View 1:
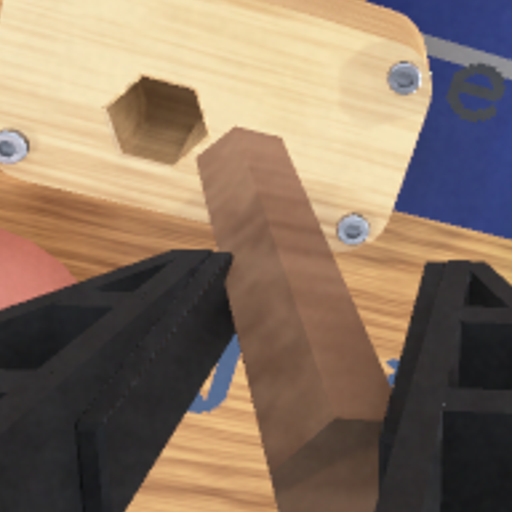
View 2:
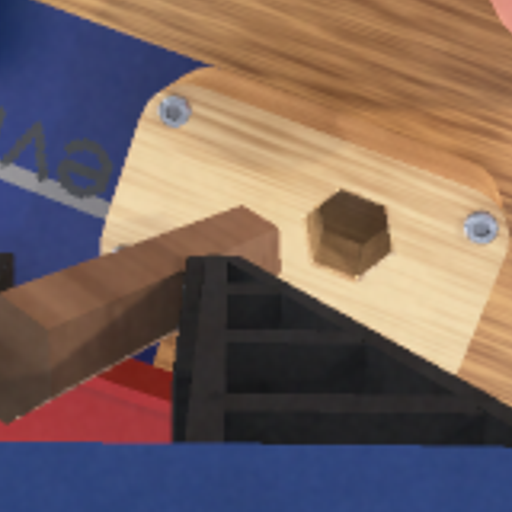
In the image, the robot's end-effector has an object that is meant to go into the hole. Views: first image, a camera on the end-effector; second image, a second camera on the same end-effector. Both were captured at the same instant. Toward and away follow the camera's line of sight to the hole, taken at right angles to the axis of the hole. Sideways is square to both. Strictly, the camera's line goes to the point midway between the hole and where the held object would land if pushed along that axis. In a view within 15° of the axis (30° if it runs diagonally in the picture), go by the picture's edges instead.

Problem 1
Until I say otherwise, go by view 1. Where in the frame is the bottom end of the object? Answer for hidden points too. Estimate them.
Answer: [243, 167]
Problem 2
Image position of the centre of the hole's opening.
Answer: [157, 123]
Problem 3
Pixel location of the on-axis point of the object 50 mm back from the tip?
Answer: [319, 399]
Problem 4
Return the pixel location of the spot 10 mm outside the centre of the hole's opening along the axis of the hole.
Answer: [141, 147]
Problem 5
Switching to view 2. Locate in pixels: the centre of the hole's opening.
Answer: [348, 235]
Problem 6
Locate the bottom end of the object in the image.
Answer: [244, 248]
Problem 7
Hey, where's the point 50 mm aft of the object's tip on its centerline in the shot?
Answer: [58, 333]
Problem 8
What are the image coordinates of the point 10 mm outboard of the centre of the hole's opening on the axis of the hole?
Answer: [344, 253]
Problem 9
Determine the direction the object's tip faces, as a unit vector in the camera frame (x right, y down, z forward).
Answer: [0.41, -0.03, 0.91]
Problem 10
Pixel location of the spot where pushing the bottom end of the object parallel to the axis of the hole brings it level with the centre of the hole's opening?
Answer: [260, 221]
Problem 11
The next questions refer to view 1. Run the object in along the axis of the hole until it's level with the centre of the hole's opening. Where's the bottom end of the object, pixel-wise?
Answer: [256, 129]
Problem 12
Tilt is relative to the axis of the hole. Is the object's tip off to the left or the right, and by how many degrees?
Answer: The left, 16.3°
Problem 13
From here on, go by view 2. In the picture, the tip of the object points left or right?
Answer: right
